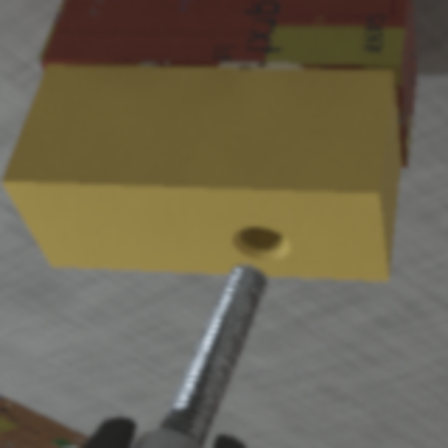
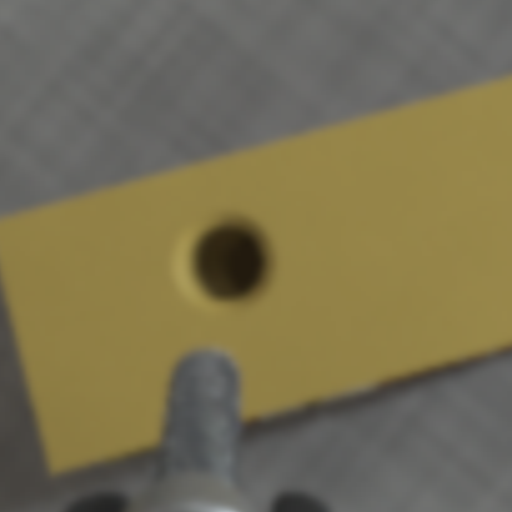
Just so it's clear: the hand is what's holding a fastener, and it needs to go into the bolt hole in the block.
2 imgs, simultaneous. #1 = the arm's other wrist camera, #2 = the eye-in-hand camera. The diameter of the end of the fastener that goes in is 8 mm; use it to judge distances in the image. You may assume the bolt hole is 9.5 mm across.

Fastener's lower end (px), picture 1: (249, 279)
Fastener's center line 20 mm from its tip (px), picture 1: (217, 352)
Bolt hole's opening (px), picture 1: (261, 244)

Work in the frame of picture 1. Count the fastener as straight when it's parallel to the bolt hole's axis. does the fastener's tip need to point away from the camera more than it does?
no

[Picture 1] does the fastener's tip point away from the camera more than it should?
yes

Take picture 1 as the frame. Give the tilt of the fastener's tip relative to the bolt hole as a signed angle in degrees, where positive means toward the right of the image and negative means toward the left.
+8.1°

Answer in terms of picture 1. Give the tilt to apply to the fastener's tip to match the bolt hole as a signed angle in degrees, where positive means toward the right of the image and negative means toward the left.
-8.1°
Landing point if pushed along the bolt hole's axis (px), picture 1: (263, 207)

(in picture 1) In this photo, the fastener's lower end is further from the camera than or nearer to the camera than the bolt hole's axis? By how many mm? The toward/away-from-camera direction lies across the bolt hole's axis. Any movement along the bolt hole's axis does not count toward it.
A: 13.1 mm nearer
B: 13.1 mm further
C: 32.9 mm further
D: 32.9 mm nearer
A

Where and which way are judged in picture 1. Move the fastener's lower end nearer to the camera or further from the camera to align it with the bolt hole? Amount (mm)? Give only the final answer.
13.1 mm further
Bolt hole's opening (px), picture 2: (224, 263)
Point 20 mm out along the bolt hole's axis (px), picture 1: (245, 326)
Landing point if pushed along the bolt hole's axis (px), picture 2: (231, 373)
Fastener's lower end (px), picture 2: (205, 380)
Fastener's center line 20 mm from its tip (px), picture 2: (199, 444)
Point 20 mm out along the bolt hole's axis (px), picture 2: (193, 260)
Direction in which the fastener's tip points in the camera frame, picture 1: [0.19, -0.60, 0.78]

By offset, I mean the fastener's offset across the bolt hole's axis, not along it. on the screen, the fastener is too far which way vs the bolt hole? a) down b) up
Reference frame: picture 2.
a
